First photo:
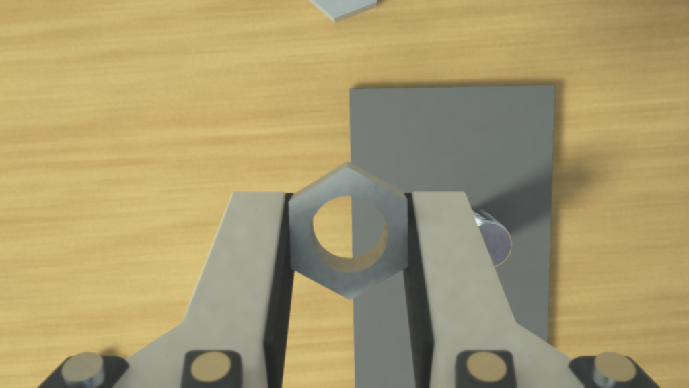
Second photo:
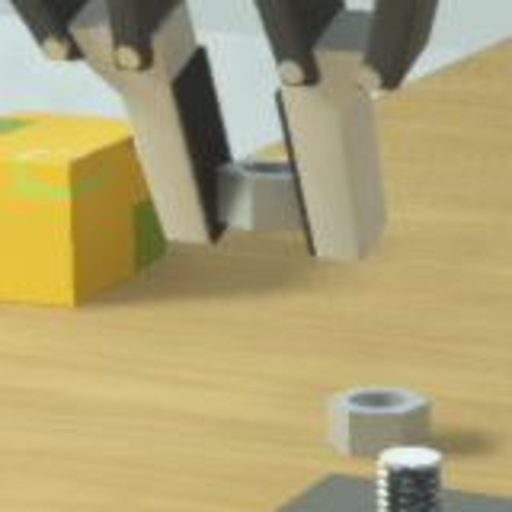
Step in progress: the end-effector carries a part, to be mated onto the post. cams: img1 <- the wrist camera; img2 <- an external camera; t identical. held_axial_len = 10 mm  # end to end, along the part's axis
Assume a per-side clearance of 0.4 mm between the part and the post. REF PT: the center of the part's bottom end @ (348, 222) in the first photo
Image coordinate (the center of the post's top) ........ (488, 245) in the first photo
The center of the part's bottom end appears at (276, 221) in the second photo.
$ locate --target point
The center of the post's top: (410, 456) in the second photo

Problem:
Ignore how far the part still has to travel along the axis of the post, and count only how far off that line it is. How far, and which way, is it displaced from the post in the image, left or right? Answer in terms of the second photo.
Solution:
25.3 mm left
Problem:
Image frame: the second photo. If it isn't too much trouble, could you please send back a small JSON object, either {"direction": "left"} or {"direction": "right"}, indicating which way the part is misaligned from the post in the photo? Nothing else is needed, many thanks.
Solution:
{"direction": "left"}
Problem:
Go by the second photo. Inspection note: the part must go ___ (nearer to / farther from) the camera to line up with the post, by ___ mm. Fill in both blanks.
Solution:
Nearer to, 25.8 mm
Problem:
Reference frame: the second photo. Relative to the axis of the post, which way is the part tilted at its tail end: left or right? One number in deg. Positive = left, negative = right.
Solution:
0
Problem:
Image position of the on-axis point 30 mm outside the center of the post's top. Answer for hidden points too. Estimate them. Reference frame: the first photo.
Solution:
(521, 280)
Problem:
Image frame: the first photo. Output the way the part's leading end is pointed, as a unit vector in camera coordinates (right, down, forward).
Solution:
[0.00, -0.15, 0.99]
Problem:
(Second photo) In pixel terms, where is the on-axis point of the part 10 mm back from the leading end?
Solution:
(276, 168)
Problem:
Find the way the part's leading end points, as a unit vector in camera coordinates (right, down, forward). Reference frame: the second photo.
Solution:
[-0.03, 0.93, 0.36]
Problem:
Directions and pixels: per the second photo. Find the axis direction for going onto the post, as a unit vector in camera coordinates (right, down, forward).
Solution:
[-0.03, 0.93, 0.36]
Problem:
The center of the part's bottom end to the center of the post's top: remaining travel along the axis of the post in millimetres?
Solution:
38.4 mm
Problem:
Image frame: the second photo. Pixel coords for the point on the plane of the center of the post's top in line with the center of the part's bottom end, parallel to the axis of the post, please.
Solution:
(277, 415)
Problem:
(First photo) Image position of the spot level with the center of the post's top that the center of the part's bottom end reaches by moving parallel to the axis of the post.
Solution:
(348, 192)
